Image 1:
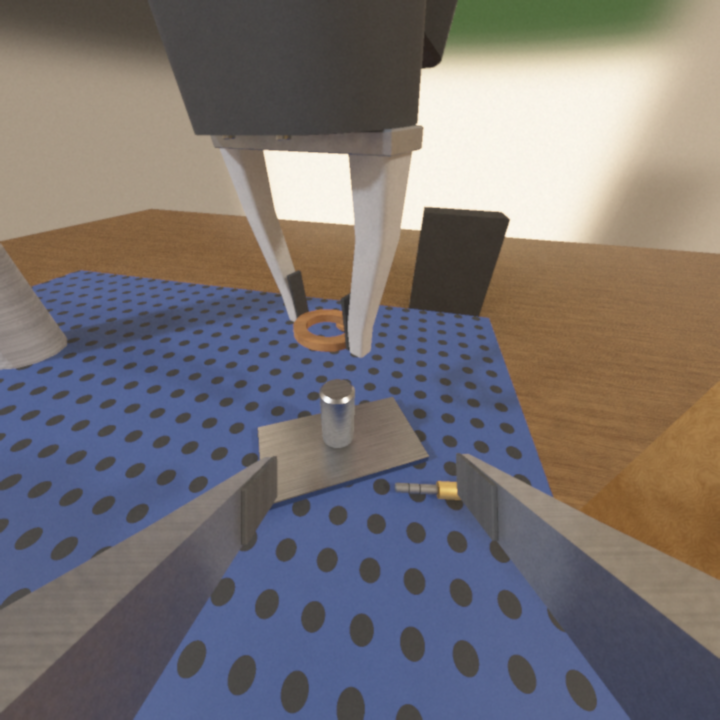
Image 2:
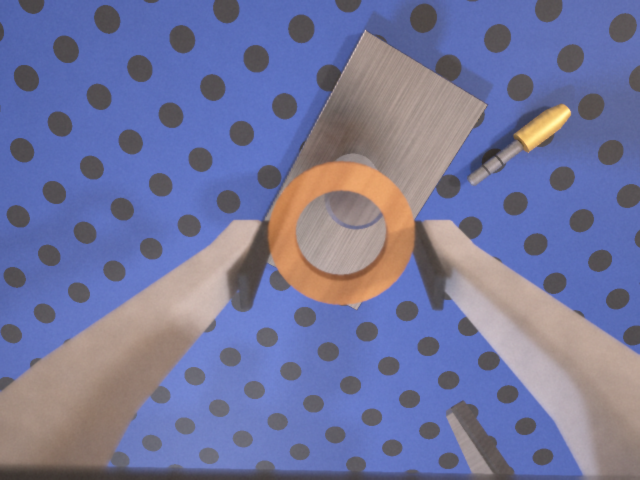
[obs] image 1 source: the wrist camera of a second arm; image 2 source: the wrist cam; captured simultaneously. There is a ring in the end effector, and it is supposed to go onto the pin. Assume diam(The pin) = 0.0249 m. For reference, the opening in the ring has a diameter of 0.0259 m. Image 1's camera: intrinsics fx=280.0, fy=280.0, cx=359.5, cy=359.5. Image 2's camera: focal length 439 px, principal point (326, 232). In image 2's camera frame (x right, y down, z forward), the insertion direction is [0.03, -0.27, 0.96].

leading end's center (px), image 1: (327, 332)
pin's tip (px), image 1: (337, 388)
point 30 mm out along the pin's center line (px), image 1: (336, 354)
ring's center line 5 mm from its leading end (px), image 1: (327, 325)
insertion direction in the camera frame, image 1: [-0.03, 0.79, 0.61]
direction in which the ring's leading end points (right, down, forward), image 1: [-0.07, 0.79, 0.61]
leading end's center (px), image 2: (340, 231)
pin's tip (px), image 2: (356, 199)
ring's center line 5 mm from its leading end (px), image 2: (341, 236)
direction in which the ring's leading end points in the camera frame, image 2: [0.00, -0.25, 0.97]
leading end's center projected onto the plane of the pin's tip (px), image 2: (340, 201)
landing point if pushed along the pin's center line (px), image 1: (330, 385)
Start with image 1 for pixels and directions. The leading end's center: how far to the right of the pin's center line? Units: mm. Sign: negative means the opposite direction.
-4.8
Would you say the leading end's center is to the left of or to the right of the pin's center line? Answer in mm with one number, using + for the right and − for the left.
-4.8
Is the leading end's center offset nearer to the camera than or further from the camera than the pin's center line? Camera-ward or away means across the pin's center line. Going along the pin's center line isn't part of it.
further
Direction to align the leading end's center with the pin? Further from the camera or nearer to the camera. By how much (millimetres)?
4.2 mm nearer
